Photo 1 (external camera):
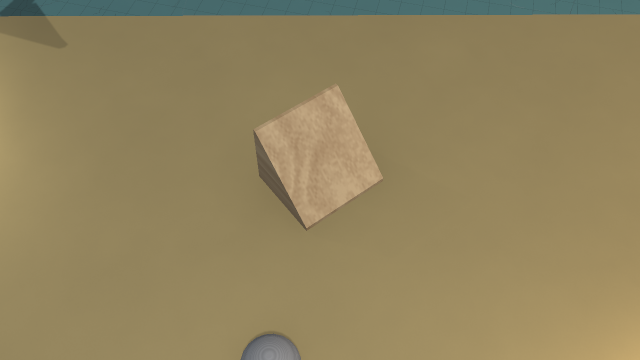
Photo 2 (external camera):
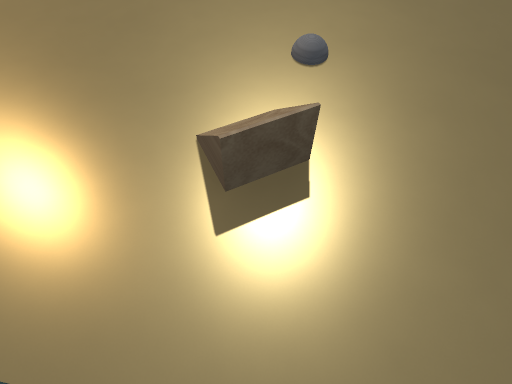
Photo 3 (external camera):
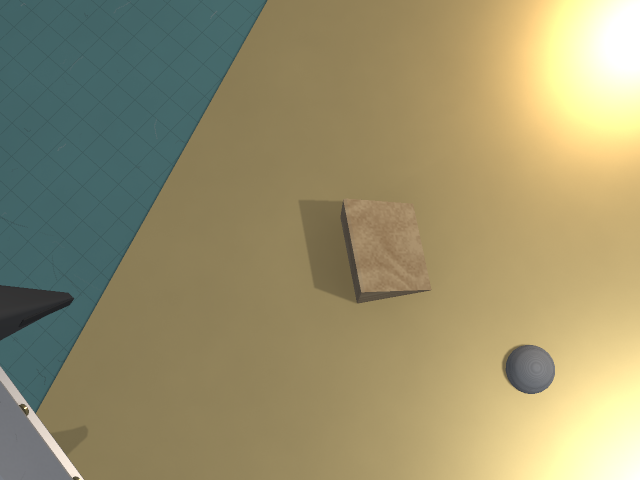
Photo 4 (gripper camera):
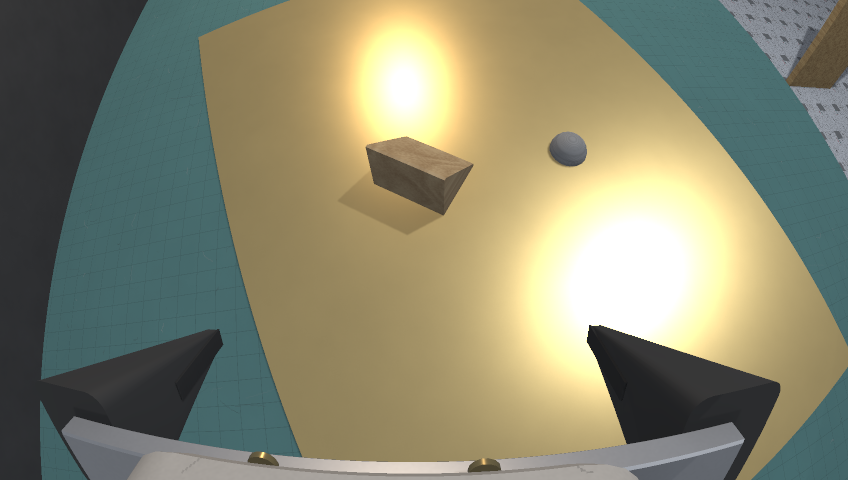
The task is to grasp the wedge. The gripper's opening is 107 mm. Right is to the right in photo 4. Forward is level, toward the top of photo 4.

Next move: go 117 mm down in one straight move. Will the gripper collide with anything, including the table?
No
